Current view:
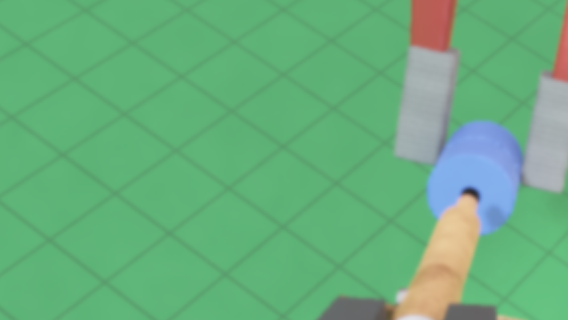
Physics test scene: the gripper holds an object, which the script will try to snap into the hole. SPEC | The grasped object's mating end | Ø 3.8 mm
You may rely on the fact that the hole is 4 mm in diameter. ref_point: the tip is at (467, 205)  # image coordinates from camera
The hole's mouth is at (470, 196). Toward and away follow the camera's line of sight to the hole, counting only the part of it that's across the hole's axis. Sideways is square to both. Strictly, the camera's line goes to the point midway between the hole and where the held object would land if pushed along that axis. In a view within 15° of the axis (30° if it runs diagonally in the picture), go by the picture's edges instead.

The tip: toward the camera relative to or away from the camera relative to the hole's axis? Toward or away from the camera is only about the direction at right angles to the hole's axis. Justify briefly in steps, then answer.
Tip at (467, 205), hole at (470, 196)
Gap along the axis ≈ 11.8 mm
Pushed straight in, it lands at (475, 183)
Its miss has a component of 13.9 px toward the camera
Scale that way ≈ 4.85 px/mm
Offset = 13.9 / 4.85 = 2.9 mm
Final answer: toward
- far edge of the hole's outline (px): (467, 205)
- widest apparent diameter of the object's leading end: 21 px
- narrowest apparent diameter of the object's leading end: 19 px
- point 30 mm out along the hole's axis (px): (447, 259)
